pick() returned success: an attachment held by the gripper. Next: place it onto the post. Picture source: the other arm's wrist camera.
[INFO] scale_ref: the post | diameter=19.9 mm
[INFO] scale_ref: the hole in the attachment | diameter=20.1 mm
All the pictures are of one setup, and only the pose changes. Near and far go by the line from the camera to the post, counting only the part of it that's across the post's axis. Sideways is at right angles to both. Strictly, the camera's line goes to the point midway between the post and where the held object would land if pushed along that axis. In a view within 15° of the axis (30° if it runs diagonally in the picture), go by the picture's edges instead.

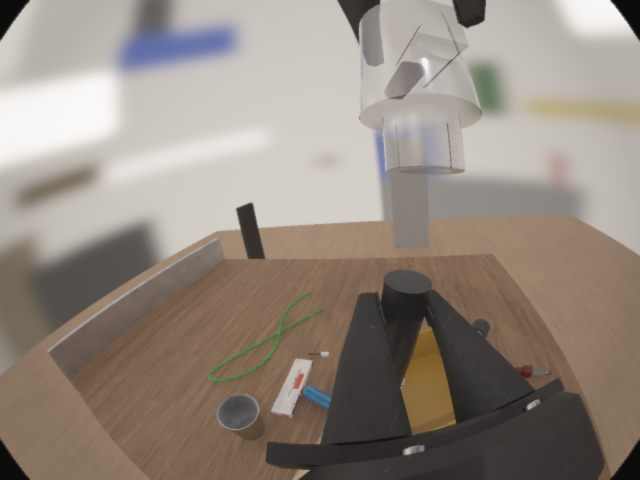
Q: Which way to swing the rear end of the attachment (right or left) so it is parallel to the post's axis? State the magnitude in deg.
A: 6° right
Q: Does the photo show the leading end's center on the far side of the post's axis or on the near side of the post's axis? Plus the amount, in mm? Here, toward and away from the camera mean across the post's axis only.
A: 5 mm to the far side
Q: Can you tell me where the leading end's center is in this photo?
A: (425, 171)
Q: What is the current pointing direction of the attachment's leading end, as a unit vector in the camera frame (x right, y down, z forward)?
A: [0.05, 0.98, 0.18]

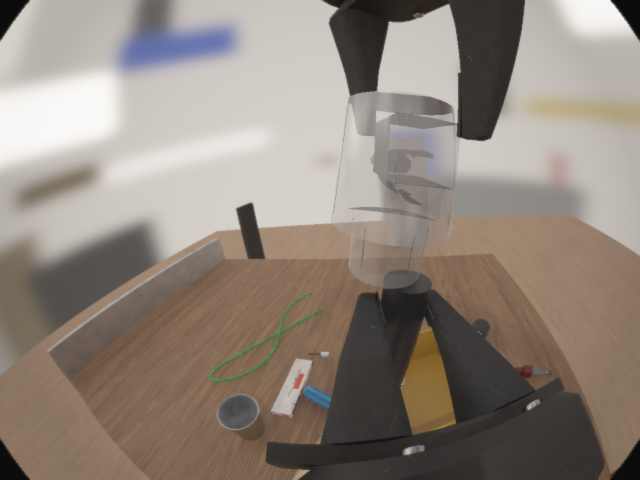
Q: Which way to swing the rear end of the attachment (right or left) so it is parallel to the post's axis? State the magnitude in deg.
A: 3° left
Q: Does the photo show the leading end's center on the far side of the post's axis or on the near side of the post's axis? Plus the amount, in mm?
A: 5 mm to the far side
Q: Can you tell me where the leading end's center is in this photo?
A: (384, 269)
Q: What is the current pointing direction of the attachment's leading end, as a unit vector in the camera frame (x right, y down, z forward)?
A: [-0.03, 0.92, 0.38]

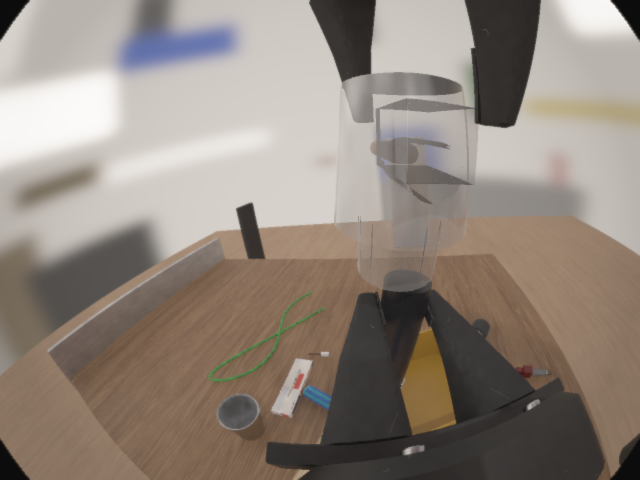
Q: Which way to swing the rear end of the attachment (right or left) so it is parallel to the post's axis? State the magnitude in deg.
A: 1° right
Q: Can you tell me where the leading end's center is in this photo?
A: (395, 268)
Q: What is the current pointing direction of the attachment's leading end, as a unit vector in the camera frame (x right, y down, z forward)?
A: [0.06, 0.89, 0.44]

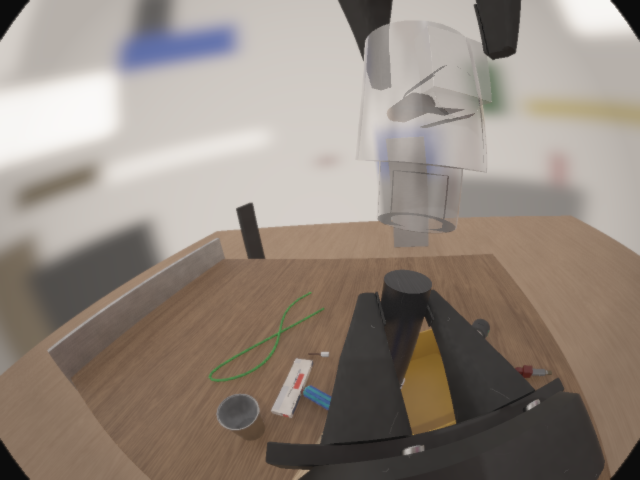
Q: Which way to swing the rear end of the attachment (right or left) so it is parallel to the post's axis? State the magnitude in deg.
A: 0°
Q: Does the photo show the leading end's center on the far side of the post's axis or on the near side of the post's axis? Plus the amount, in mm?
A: 0 mm
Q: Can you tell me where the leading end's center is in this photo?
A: (416, 221)
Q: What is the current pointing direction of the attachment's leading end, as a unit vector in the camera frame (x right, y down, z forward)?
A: [0.00, 0.95, 0.33]

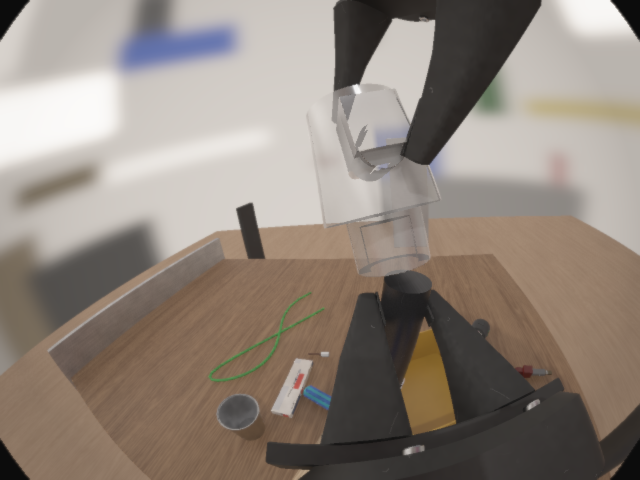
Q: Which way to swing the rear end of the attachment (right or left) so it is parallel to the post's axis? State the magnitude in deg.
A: 19° right
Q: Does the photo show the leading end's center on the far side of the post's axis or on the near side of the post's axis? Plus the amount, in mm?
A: 2 mm to the far side
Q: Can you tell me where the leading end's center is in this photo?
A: (394, 264)
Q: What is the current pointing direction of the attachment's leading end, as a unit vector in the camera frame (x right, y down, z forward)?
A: [0.25, 0.97, 0.07]

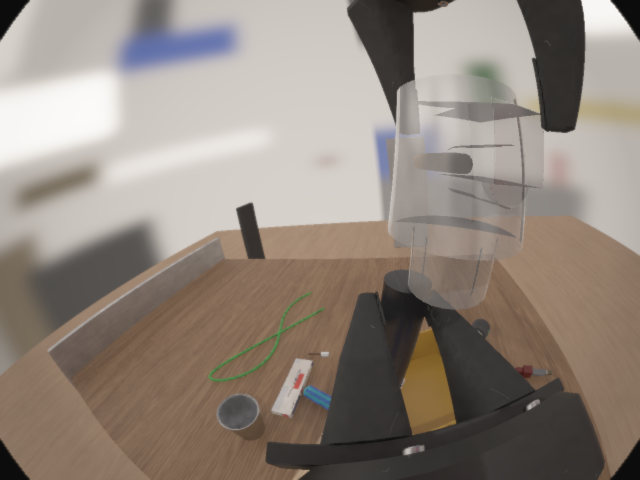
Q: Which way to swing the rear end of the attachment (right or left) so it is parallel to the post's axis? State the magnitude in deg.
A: 3° right
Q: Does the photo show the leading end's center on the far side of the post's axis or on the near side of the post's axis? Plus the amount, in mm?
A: 5 mm to the near side
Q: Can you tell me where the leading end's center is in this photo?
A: (447, 286)
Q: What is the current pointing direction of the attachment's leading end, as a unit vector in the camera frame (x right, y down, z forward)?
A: [0.06, 0.95, 0.32]

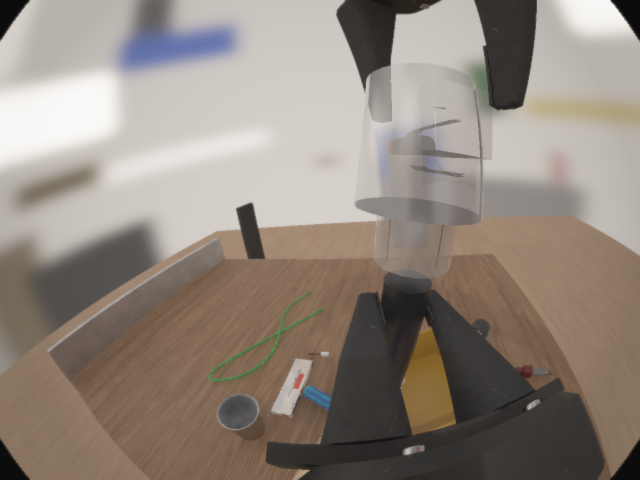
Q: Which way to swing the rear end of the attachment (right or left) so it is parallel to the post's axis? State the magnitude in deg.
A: 0°
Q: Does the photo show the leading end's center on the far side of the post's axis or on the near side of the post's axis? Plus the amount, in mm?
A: 0 mm
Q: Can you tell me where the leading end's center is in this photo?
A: (411, 260)
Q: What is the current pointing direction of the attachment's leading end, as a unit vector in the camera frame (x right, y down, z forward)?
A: [0.00, 0.95, 0.33]

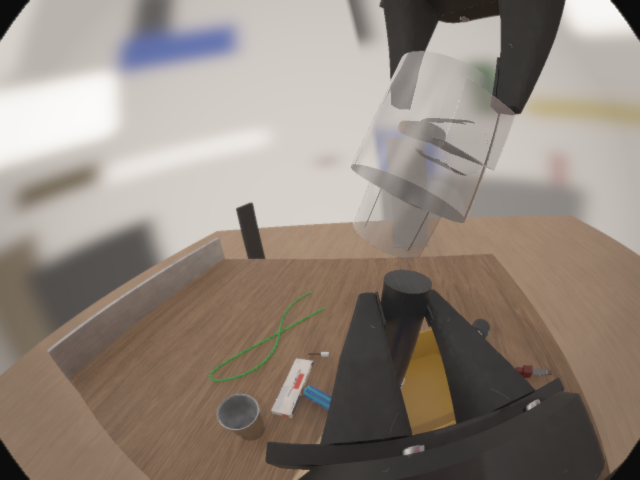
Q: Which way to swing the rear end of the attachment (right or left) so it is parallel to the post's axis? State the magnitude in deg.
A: 20° left
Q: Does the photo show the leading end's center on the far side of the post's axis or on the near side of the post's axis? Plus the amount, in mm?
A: 4 mm to the far side
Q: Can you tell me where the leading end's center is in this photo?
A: (387, 236)
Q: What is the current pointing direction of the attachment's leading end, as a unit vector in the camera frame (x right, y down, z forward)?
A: [-0.30, 0.83, 0.47]
